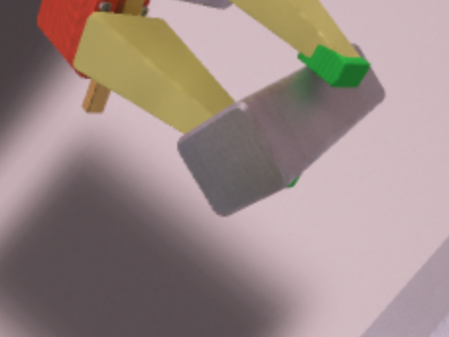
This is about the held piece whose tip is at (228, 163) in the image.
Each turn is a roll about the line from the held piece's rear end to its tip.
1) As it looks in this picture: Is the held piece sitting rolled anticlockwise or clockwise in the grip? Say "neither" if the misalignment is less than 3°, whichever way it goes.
clockwise
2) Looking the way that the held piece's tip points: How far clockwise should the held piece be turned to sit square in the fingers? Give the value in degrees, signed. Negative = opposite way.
29
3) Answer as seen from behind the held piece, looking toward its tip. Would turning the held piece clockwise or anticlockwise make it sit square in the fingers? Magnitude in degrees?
clockwise, 29°
